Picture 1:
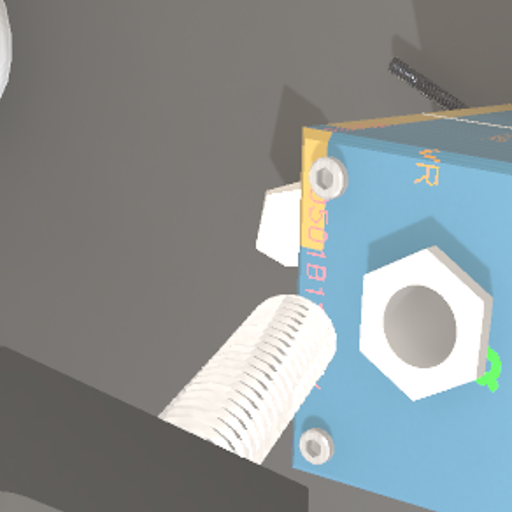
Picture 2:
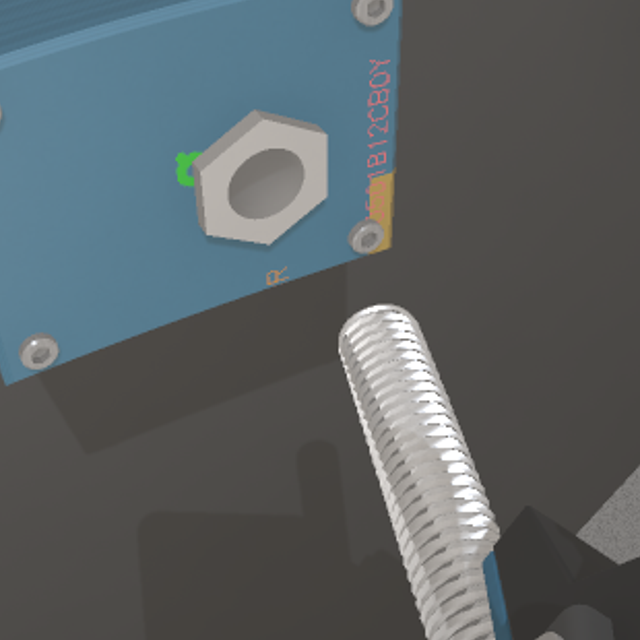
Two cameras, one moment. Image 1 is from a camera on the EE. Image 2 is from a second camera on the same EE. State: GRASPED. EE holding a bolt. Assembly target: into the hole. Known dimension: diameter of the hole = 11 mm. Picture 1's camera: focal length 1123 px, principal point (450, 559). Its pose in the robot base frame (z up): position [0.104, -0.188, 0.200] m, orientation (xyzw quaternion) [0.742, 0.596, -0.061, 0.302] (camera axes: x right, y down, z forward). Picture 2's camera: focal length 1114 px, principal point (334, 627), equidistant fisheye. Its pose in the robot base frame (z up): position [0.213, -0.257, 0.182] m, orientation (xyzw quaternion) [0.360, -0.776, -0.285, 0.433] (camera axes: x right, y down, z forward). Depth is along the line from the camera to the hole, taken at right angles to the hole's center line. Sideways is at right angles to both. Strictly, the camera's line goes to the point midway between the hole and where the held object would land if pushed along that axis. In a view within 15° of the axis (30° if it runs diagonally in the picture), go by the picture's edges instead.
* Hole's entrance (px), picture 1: (419, 327)
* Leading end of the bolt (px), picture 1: (294, 335)
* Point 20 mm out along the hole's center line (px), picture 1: (338, 362)
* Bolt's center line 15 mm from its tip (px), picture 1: (250, 391)
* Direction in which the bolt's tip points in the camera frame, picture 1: [0.18, -0.53, 0.83]
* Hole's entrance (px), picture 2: (266, 184)
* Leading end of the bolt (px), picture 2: (378, 335)
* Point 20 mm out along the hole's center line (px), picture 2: (338, 269)
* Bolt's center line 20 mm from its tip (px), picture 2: (418, 449)
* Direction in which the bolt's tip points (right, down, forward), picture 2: [-0.18, -0.78, 0.60]
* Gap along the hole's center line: 27.9 mm
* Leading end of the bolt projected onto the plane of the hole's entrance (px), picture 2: (275, 210)
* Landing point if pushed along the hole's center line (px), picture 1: (415, 289)

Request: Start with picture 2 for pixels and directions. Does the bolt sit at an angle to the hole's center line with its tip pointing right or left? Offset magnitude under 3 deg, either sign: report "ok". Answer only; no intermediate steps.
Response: Right

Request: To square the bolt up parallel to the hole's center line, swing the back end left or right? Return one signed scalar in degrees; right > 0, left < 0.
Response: 11.9

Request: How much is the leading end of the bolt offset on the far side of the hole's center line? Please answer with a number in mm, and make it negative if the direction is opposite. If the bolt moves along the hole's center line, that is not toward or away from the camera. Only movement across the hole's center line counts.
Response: 4.7

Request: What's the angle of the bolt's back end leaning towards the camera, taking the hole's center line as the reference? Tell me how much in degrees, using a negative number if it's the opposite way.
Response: 13.8

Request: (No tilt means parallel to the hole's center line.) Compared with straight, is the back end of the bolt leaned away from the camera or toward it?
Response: Toward the camera

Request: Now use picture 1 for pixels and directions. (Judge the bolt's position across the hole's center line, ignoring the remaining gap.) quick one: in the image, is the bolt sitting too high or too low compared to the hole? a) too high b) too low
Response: a
